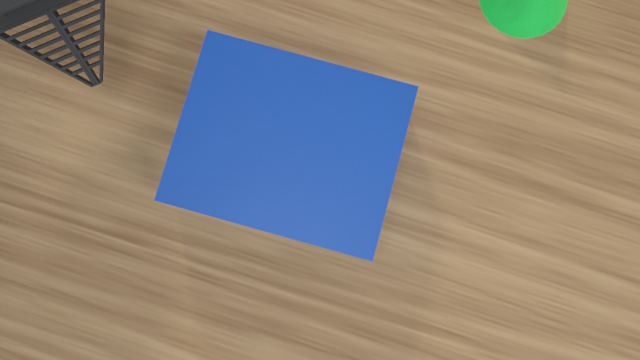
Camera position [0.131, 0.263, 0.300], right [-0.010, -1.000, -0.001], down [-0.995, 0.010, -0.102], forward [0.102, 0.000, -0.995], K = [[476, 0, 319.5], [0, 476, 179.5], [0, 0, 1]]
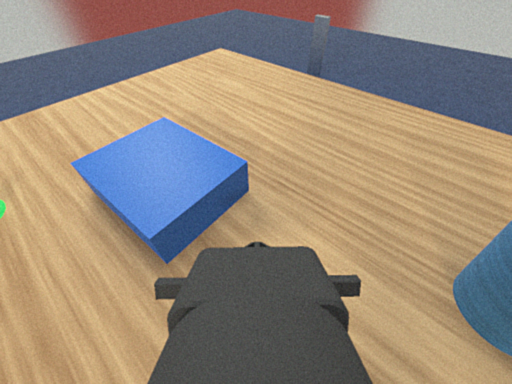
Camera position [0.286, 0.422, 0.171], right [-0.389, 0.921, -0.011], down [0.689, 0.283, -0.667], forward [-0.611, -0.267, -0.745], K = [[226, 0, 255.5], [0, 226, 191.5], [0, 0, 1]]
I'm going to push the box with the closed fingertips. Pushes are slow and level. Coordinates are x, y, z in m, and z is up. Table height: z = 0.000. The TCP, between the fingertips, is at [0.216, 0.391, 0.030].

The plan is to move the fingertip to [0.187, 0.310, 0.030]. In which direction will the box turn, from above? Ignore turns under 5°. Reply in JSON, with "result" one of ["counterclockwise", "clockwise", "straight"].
{"result": "straight"}
